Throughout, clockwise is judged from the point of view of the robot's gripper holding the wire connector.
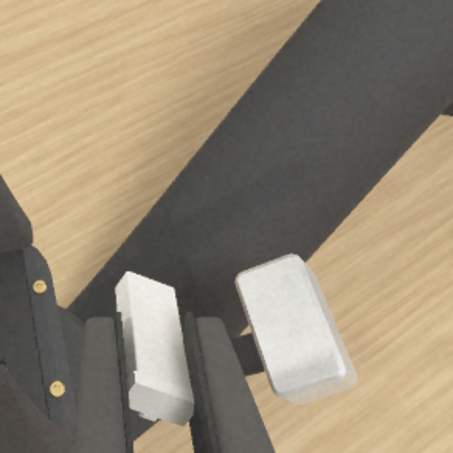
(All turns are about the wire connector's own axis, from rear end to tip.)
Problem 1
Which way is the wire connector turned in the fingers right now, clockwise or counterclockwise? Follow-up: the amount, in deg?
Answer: Clockwise, 26 degrees
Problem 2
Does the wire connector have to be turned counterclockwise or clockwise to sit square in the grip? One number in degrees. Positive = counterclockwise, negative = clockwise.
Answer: 26
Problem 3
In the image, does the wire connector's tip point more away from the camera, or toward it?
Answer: Away
